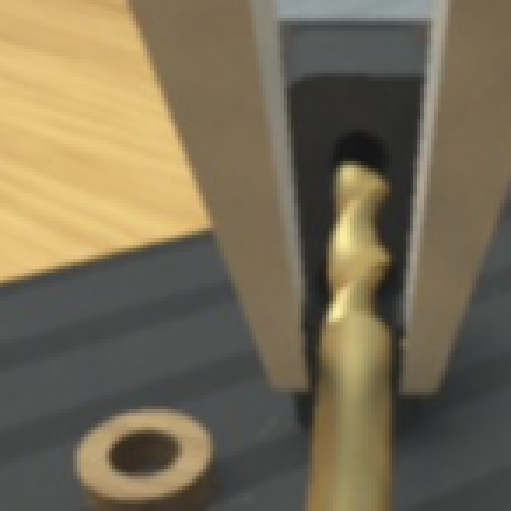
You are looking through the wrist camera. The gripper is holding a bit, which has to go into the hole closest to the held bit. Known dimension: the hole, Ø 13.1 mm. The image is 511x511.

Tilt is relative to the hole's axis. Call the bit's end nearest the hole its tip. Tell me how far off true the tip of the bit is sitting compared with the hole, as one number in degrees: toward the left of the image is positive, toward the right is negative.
-4°

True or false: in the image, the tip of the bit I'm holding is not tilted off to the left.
True

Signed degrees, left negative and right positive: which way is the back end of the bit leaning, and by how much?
-4°
